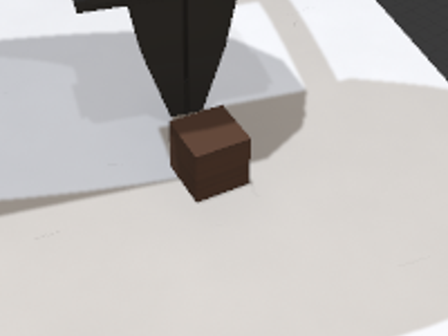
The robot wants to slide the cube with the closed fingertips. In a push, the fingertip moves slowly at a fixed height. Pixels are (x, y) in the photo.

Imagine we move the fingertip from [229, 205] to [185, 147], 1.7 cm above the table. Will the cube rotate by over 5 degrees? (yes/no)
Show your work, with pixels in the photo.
In the photo, it goes mostly up.
The center of mass is at [209, 152]. Projected to the push's height, it's at [209, 144].
The push's line passes left of the center of mass.
Pushing up, left of the center of mass, turns it clockwise.
Answer: yes
